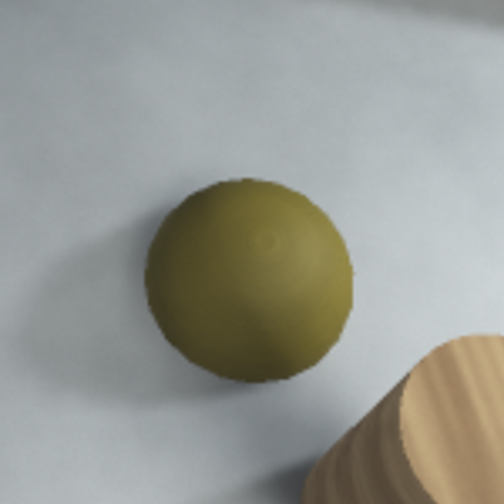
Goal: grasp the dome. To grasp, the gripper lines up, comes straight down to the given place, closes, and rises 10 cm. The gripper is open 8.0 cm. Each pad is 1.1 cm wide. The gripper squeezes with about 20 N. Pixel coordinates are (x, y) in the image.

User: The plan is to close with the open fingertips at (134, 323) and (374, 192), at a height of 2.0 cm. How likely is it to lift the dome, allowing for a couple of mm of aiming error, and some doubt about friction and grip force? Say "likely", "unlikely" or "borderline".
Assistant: unlikely
